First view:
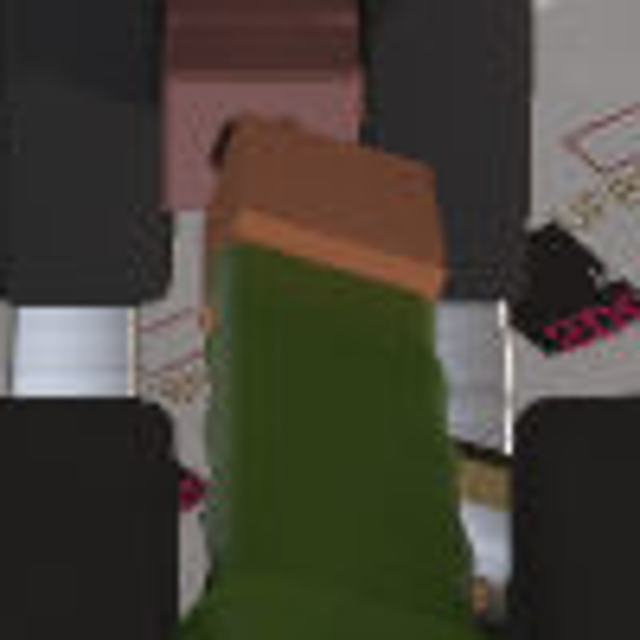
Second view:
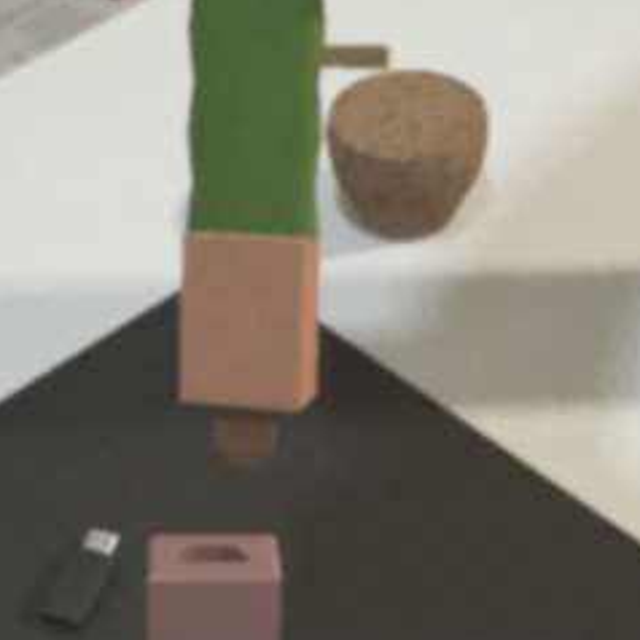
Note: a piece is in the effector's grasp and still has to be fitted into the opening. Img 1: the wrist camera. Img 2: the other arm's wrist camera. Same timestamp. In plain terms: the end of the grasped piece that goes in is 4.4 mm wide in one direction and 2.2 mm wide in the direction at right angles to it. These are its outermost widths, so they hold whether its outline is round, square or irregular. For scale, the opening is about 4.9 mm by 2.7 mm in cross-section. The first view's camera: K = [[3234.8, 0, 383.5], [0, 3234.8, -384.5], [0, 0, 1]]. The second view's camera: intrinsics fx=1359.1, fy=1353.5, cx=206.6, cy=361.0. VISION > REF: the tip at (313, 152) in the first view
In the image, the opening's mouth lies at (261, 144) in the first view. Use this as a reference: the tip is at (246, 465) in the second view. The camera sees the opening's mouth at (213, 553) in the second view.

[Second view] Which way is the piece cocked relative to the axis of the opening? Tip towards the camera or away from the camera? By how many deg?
towards, 4.3°

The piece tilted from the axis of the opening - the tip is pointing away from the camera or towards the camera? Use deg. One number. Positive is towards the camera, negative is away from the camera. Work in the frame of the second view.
+4.3

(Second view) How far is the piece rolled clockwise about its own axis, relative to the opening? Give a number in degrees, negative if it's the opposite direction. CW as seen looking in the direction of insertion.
+17.7

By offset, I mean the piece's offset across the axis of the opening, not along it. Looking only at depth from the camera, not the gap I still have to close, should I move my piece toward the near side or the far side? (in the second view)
Toward the near side.

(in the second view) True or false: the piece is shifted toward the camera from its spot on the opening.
False

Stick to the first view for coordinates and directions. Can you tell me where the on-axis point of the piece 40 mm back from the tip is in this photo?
(340, 579)

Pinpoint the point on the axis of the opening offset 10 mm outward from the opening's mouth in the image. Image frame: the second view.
(215, 422)

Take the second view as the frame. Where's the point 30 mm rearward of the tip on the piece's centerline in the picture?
(256, 37)

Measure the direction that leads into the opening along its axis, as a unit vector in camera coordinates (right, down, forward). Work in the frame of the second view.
[-0.01, 0.95, 0.30]

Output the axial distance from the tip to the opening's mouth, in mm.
5.9 mm

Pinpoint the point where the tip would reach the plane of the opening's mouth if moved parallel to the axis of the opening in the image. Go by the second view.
(245, 540)

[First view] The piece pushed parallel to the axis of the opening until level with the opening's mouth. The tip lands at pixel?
(312, 99)

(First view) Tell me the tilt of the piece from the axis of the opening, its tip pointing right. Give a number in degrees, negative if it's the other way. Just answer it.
-0.5

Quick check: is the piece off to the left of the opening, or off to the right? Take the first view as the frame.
It's off to the right.

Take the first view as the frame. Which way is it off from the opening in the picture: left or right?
Right
